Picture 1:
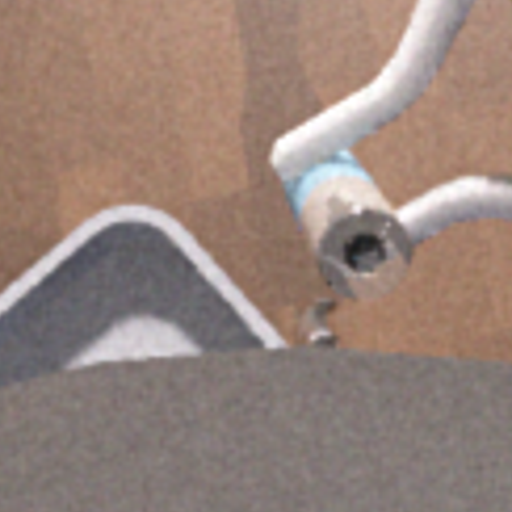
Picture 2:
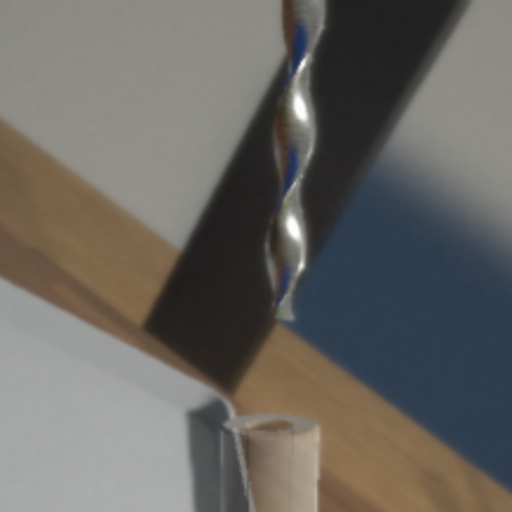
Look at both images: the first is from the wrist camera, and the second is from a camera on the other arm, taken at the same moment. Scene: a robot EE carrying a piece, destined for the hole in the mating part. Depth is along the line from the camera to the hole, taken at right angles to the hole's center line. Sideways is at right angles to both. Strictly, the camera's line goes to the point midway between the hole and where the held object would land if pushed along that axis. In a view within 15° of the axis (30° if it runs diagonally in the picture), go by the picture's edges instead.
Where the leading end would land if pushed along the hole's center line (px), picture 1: [305, 279]
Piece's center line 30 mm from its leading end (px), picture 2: [300, 52]
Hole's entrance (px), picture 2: [270, 424]
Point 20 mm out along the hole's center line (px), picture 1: [391, 299]
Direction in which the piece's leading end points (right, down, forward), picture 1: [-0.04, -0.38, 0.93]
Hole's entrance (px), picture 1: [365, 254]
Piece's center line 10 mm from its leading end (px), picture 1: [316, 332]
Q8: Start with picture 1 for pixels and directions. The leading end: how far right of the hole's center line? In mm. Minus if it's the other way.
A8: -8.1
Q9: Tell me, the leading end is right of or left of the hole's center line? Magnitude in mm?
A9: Left, 8.1 mm
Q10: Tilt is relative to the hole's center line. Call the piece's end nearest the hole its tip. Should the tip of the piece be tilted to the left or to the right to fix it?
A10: The tip should be tilted to the left.
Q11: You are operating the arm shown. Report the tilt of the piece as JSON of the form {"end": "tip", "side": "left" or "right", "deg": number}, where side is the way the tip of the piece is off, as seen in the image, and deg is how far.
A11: {"end": "tip", "side": "right", "deg": 6}
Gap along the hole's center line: 11.7 mm
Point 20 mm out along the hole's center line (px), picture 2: [271, 253]
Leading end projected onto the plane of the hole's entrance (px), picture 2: [279, 409]
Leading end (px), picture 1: [317, 306]
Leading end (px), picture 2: [280, 319]
